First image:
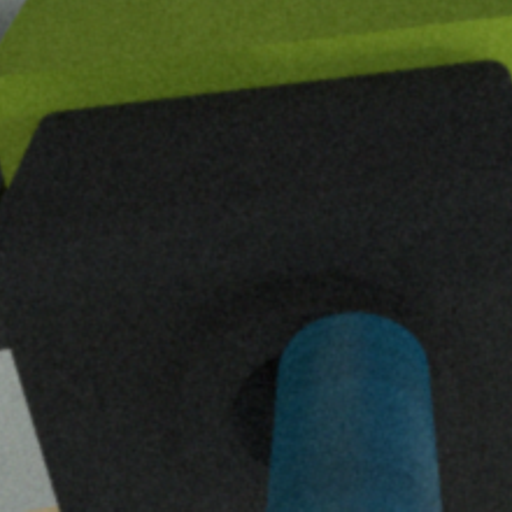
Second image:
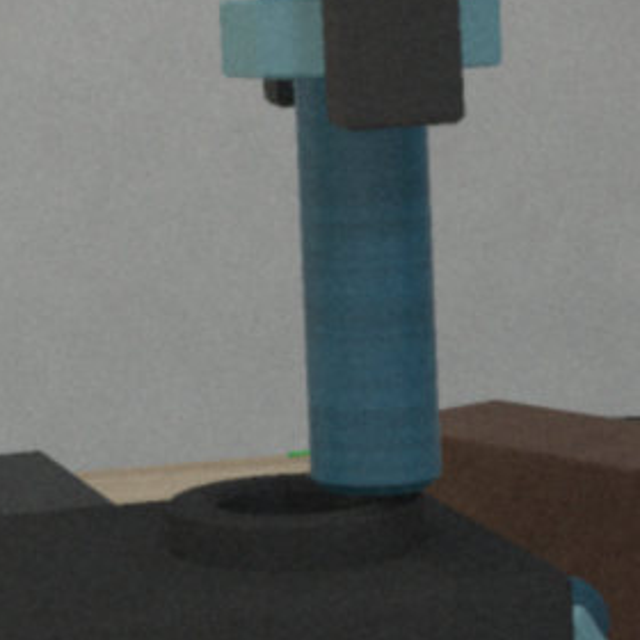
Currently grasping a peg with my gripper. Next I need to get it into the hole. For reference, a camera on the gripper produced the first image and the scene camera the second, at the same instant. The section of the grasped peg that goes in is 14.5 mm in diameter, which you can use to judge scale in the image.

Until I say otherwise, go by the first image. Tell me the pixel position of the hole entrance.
(319, 421)
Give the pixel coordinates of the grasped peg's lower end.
(353, 363)
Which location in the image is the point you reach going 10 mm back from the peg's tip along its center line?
(353, 443)
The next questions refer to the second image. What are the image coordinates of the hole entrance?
(293, 497)
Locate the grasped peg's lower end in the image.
(375, 486)
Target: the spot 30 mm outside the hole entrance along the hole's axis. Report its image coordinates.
(279, 235)
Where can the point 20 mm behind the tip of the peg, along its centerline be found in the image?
(368, 309)
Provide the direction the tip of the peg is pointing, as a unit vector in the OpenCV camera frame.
[0.05, 1.00, 0.07]
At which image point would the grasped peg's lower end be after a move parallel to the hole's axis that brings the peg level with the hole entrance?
(376, 497)
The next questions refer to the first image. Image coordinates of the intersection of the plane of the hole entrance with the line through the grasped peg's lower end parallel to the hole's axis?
(353, 354)
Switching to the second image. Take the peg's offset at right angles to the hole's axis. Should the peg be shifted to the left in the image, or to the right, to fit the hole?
It should be shifted to the left.
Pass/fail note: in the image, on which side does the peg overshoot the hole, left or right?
Right
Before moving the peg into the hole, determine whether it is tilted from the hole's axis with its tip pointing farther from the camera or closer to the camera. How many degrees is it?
2° closer
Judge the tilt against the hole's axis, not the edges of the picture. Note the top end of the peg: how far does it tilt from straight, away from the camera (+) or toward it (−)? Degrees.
2°
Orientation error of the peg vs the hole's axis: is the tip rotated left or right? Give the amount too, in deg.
1° left
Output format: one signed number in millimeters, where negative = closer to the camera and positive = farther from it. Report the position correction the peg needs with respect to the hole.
1.9
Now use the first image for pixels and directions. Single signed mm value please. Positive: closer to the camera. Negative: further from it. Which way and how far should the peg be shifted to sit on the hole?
-8.7
